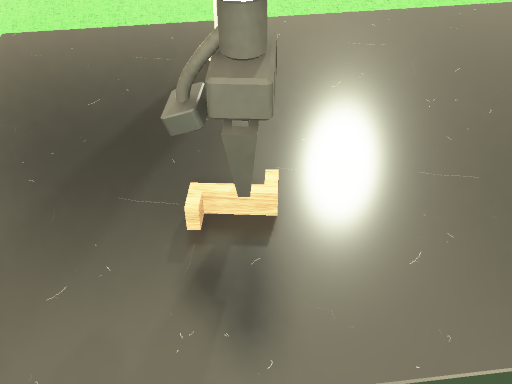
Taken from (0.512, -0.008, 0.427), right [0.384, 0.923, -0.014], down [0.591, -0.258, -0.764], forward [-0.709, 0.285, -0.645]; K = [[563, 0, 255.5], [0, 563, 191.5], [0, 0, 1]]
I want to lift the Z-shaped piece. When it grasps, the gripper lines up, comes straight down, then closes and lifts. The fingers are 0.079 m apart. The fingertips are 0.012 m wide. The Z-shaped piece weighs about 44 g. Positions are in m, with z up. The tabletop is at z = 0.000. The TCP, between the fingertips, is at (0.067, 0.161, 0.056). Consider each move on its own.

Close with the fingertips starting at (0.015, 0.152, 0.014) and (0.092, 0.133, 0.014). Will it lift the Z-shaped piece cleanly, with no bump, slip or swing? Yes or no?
Yes

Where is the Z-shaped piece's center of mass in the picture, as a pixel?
(233, 199)

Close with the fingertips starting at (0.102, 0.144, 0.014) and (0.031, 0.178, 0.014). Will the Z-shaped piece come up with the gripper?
Yes

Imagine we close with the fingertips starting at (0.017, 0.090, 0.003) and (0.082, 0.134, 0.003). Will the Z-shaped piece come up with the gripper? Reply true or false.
true

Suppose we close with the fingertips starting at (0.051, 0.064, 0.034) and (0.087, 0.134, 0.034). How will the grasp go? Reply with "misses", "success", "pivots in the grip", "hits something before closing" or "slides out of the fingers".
misses

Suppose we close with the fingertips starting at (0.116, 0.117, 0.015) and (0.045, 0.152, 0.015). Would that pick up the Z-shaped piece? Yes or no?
Yes

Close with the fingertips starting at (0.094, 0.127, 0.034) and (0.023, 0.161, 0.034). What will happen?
The fingers miss it, and close on air.

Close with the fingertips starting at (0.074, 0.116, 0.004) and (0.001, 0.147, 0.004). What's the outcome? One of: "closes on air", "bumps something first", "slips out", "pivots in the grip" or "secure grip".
secure grip
